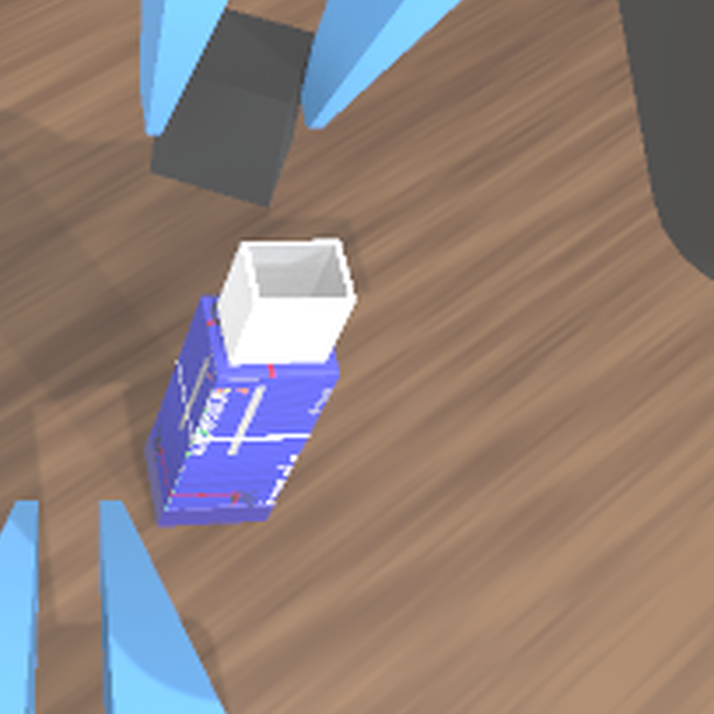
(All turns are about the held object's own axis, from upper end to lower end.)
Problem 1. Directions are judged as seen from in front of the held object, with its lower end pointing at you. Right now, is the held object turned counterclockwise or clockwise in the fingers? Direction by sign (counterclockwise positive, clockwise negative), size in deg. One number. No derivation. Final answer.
+27
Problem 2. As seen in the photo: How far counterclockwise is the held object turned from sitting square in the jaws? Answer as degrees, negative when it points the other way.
-27
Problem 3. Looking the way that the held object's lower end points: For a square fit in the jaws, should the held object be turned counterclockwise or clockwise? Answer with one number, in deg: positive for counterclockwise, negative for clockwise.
+27
